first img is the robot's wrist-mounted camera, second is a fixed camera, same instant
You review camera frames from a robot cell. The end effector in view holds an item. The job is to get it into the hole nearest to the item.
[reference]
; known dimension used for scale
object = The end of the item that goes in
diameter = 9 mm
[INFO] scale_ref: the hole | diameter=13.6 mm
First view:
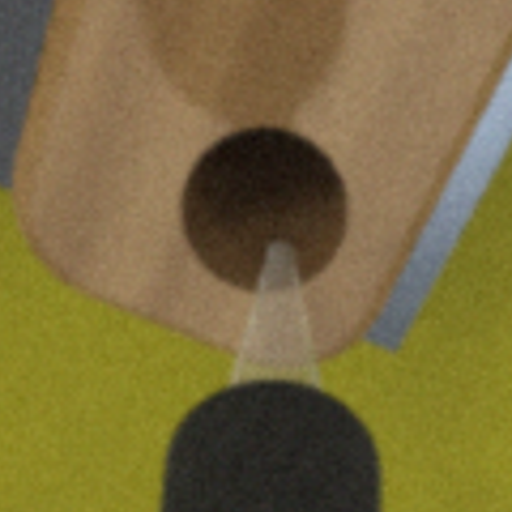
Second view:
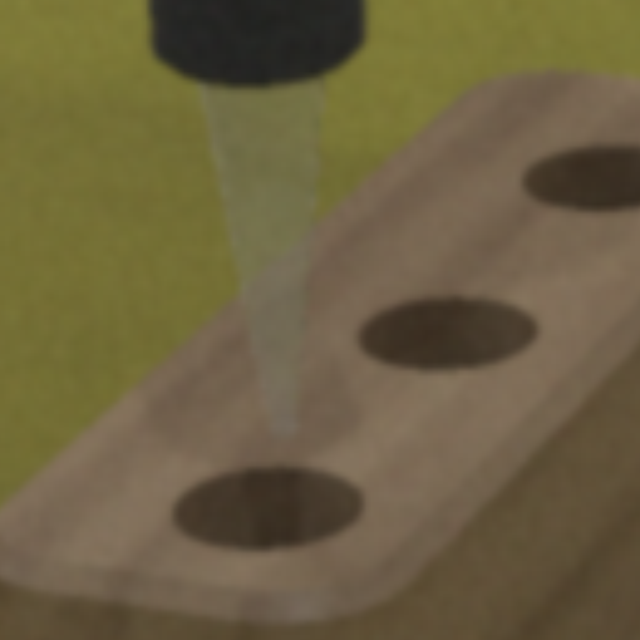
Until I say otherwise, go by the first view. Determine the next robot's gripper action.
It's lined up and straight, so push it straight in.

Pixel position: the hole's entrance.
(264, 213)

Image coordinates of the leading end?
(280, 252)

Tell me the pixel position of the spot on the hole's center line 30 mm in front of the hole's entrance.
(253, 432)

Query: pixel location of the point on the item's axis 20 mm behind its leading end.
(275, 398)

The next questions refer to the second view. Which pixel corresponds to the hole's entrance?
(268, 508)

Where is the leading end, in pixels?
(283, 431)

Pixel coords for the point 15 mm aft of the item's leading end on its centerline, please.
(271, 233)

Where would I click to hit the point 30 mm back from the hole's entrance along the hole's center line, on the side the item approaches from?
(242, 112)

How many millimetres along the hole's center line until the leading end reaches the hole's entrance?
5.9 mm

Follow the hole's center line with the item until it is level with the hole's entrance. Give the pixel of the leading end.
(288, 507)

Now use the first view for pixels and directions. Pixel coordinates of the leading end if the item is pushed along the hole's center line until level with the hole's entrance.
(282, 214)
